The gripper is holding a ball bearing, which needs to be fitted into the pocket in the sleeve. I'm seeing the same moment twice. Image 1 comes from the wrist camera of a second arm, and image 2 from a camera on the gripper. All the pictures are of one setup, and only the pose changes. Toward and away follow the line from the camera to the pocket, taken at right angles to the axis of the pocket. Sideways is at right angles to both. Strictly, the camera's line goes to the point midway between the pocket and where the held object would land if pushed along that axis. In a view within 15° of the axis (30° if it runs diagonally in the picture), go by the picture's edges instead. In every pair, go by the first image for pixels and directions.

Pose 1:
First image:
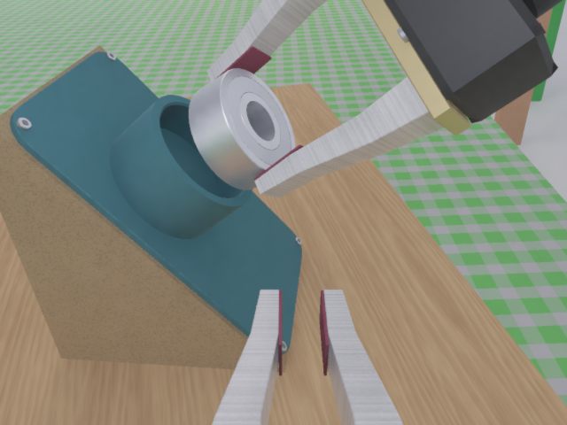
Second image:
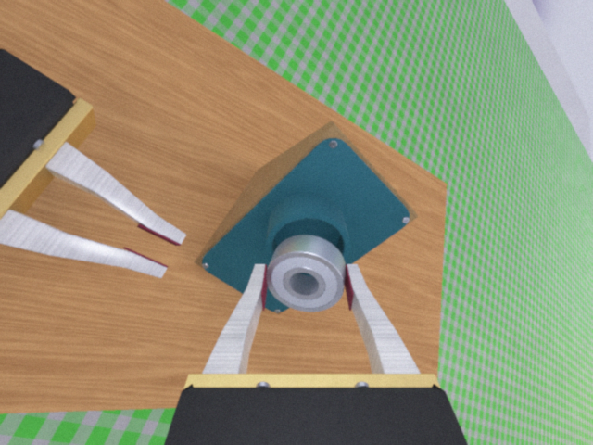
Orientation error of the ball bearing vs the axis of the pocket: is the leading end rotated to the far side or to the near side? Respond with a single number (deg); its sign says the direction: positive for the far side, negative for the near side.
+8
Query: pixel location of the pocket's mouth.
(206, 149)

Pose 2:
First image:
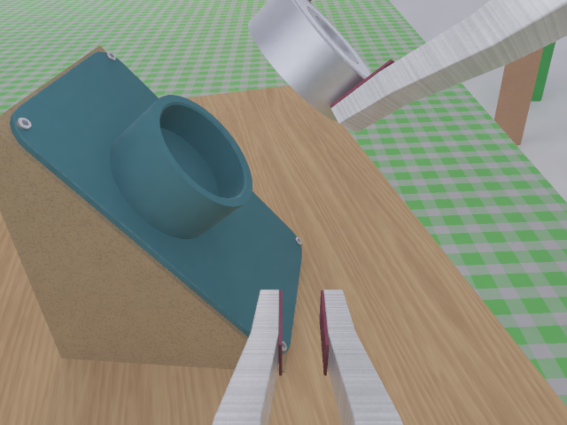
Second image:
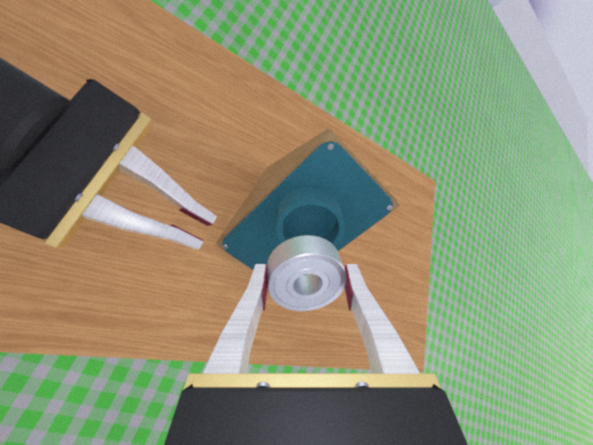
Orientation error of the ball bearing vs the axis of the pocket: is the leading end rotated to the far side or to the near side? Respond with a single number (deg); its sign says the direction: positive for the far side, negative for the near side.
-4
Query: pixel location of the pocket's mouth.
(206, 149)

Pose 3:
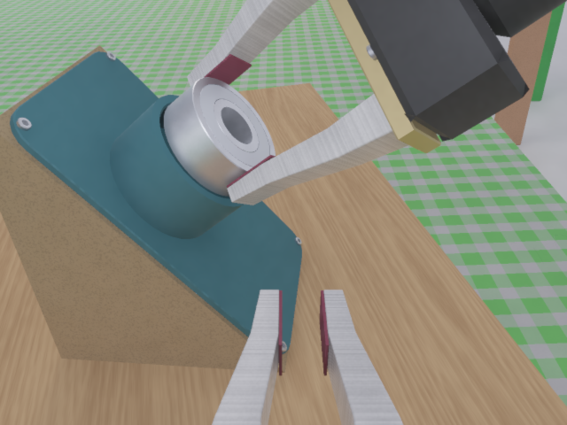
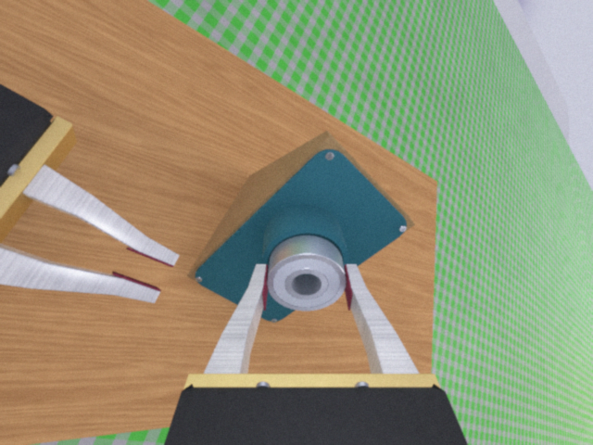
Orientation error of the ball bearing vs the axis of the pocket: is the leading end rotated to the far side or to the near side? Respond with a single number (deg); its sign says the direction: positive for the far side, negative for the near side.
+3
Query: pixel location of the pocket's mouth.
(206, 149)

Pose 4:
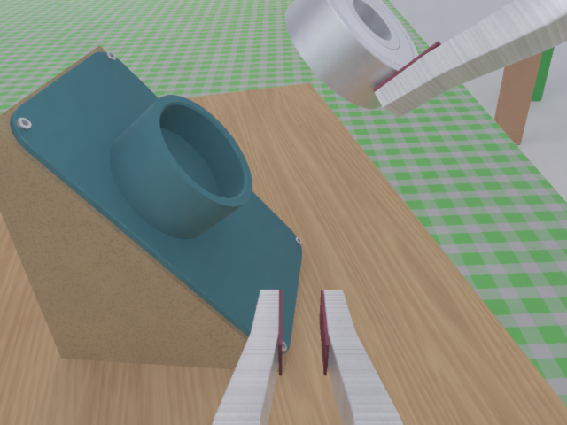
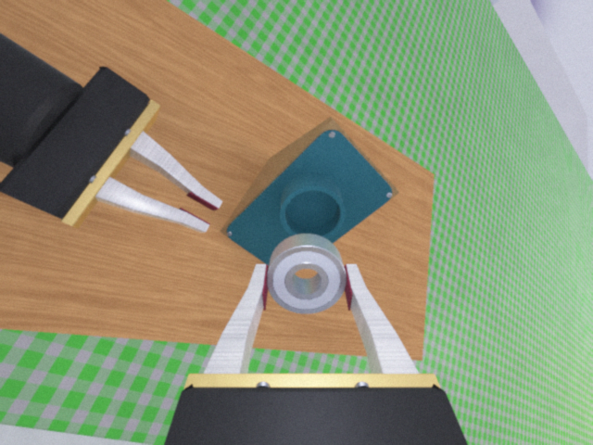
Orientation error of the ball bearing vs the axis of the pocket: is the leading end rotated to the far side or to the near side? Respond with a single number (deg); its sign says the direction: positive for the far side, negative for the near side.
+10
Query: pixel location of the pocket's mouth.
(206, 149)

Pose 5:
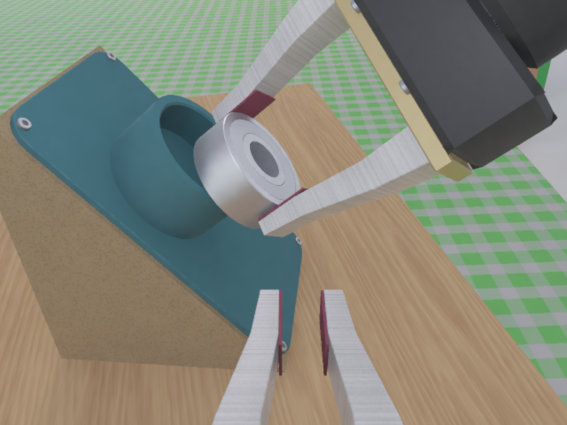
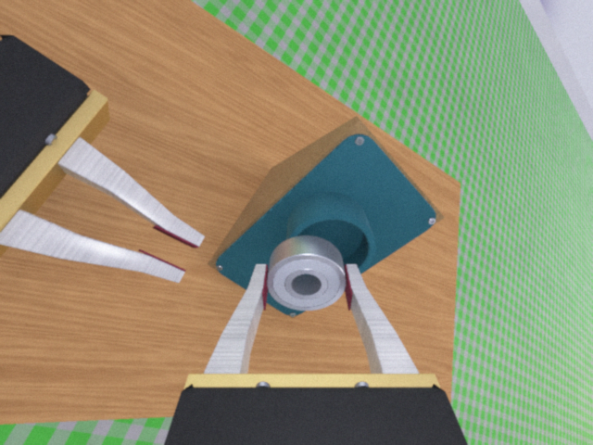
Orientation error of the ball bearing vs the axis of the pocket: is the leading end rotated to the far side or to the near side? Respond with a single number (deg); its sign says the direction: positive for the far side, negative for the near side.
0
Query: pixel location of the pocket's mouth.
(206, 149)

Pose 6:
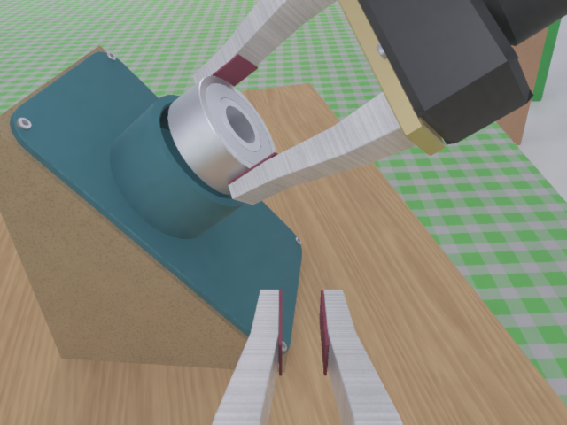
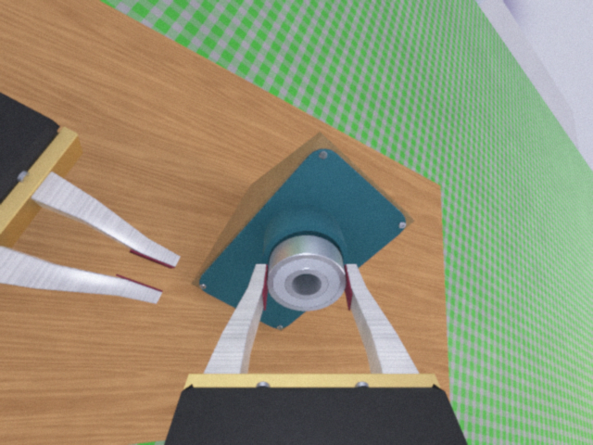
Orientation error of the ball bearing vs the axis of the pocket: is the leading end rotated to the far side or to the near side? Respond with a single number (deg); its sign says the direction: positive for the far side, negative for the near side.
0
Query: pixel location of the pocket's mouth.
(206, 149)
